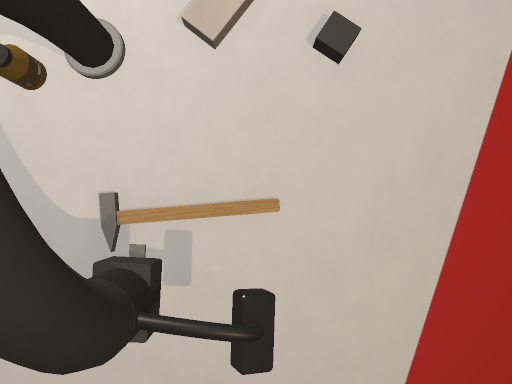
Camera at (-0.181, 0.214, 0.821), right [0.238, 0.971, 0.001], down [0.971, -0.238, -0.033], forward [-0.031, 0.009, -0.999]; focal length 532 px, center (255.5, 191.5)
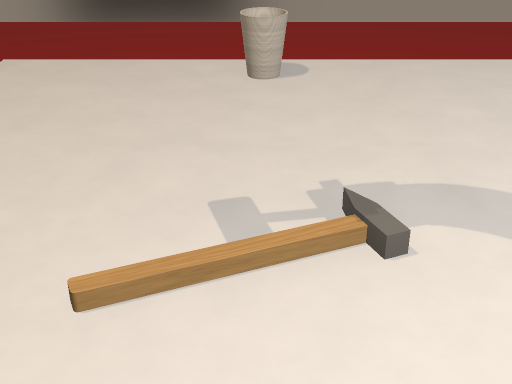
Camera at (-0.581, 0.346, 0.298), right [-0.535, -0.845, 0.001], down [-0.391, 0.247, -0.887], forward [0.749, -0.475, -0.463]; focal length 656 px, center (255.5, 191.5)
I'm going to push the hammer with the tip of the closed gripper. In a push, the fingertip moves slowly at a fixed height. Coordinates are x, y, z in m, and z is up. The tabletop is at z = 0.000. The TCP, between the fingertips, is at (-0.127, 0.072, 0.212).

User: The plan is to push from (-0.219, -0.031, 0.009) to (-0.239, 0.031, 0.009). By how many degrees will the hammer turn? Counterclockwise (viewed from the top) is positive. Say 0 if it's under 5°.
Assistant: -15

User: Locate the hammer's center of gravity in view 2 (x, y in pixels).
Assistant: (352, 229)
